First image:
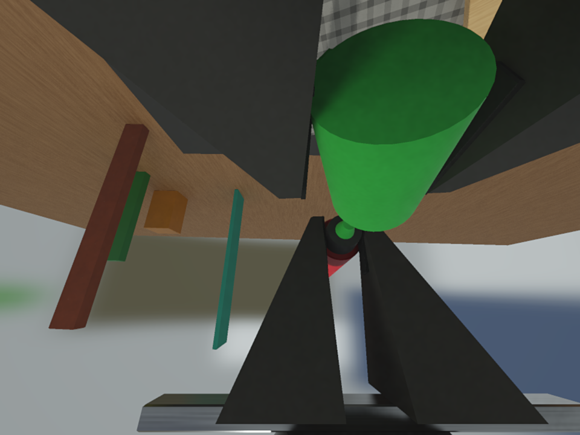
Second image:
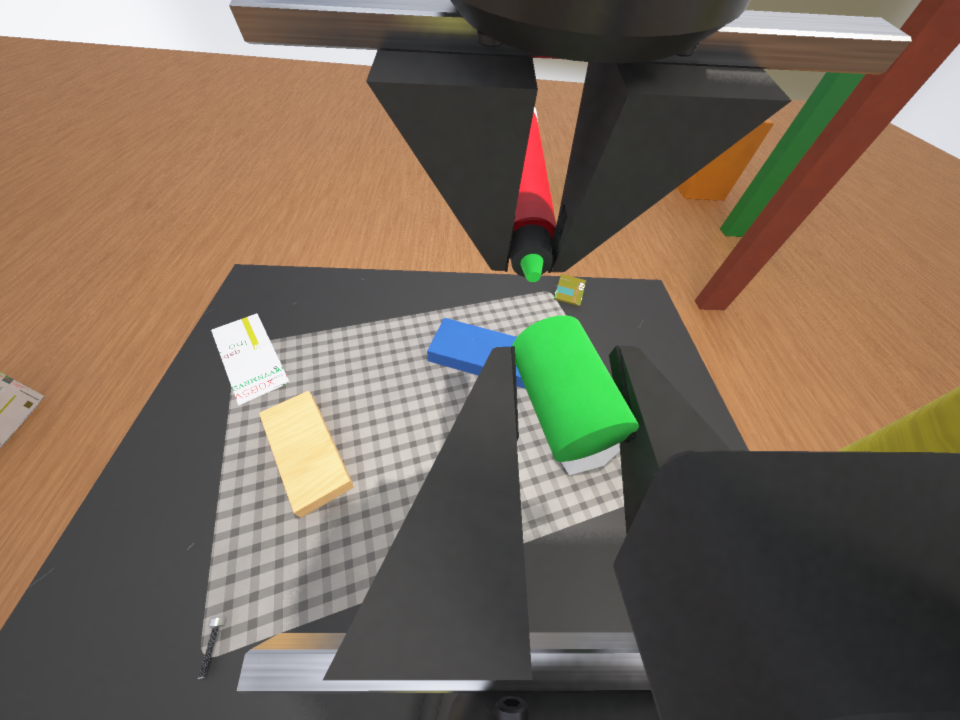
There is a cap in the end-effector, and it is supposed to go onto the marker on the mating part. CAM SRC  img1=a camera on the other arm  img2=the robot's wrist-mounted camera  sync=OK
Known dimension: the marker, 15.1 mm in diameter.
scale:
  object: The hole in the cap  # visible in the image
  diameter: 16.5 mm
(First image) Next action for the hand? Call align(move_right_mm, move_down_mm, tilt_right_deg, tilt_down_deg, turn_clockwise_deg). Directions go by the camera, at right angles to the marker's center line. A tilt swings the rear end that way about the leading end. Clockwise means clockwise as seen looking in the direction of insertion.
align(0.9, -2.3, 16, -2, 0)
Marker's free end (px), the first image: [348, 223]
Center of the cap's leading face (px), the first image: [372, 193]
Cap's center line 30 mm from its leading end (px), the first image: [388, 80]
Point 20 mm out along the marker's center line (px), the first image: [366, 197]
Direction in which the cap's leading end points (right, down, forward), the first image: [0.28, 0.36, 0.89]
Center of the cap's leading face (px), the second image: [545, 340]
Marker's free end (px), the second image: [533, 277]
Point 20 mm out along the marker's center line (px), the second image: [538, 326]
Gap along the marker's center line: 26.5 mm
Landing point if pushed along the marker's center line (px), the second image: [537, 271]
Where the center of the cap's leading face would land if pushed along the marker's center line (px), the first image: [347, 229]
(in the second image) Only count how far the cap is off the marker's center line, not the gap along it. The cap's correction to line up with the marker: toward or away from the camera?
Away
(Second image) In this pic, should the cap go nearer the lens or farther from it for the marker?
Farther
